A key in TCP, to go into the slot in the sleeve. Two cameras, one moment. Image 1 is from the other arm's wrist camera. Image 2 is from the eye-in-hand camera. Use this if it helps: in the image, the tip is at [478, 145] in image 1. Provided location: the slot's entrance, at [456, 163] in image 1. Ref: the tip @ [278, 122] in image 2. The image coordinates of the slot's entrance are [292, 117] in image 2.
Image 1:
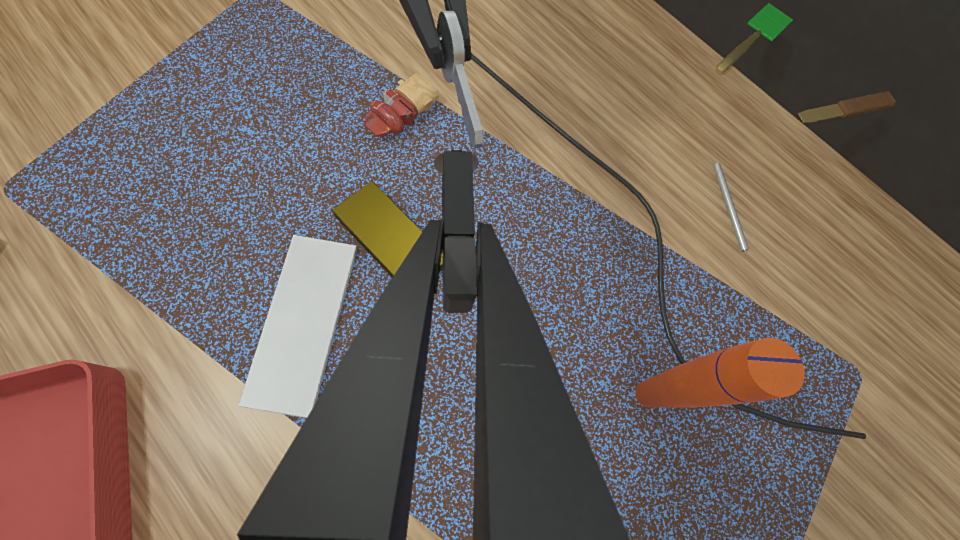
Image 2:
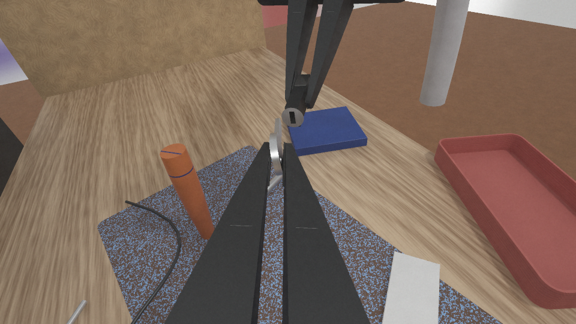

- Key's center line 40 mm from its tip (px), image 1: [446, 38]
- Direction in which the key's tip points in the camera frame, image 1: [0.26, 0.94, -0.21]
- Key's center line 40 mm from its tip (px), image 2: [277, 158]
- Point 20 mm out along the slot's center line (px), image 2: [285, 137]
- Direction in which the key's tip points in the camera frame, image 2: [-0.01, -0.55, 0.84]
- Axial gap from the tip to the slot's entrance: 6.3 mm
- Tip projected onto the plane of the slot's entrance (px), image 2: [281, 116]
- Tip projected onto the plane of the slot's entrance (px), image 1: [479, 162]

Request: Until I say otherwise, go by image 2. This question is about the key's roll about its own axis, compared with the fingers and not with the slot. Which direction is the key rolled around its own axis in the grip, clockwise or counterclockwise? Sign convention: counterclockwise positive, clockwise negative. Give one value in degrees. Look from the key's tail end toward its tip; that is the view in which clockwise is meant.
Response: 13.9

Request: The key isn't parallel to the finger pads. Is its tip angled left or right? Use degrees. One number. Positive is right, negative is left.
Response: 0.0

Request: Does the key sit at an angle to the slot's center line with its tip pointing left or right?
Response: Left

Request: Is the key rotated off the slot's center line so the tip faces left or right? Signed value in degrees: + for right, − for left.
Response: -9.1

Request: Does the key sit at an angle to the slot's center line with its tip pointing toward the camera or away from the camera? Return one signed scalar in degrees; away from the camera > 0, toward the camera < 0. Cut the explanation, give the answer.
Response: 13.7

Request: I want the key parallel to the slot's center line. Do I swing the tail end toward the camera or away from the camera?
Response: Away

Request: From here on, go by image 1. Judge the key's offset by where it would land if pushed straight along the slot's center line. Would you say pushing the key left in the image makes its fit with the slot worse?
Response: No
